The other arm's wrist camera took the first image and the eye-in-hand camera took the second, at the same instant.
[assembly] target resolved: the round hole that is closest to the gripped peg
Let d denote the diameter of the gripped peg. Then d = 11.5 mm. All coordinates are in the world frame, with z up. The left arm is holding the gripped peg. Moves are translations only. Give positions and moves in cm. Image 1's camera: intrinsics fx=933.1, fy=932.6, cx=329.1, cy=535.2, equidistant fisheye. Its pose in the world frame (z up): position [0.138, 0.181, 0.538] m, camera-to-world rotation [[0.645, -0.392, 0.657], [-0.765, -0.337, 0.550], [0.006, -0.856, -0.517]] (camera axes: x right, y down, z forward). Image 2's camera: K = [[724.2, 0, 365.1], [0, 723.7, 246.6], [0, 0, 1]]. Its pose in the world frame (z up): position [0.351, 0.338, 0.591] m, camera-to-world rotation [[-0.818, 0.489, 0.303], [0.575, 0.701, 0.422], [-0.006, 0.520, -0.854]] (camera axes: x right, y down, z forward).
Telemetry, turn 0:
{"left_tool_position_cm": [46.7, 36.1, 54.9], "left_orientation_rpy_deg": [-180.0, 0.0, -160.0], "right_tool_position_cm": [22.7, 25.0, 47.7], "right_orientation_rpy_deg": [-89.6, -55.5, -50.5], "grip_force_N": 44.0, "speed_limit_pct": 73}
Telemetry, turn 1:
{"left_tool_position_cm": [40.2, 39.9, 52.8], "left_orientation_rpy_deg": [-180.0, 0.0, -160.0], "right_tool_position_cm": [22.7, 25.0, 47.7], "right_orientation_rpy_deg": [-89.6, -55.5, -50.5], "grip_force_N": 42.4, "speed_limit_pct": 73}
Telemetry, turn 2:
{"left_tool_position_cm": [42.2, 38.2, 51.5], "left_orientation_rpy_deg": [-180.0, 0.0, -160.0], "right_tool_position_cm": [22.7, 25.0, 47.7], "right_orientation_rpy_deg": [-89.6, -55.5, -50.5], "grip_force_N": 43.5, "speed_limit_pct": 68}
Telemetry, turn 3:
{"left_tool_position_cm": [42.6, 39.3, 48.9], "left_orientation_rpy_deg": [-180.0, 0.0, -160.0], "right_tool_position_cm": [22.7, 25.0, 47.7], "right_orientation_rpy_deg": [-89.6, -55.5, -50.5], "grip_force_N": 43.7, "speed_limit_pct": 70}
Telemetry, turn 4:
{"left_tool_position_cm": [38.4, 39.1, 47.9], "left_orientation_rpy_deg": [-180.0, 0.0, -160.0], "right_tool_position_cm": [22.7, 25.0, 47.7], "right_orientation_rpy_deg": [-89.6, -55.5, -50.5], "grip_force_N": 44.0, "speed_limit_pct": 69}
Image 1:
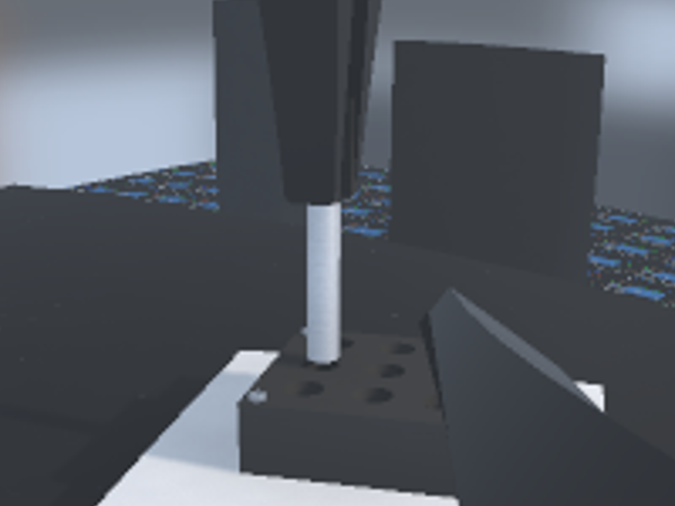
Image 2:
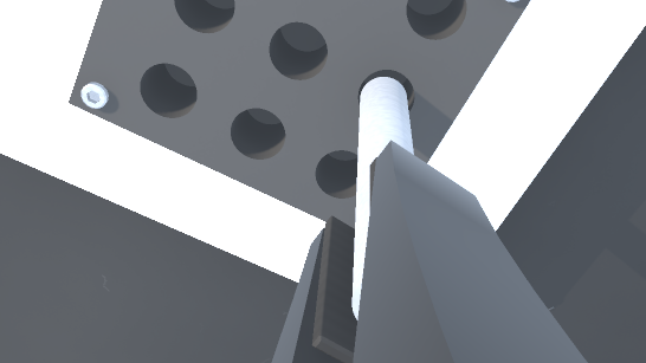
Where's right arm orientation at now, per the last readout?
[-89.6, -55.5, -50.5]

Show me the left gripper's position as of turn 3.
[42.6, 39.3, 48.9]

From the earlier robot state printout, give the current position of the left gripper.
[38.4, 39.1, 47.9]

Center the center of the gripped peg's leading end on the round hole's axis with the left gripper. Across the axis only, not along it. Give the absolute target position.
[38.4, 39.2, 47.9]

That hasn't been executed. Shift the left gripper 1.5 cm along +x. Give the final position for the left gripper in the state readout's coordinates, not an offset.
[39.9, 39.1, 47.9]
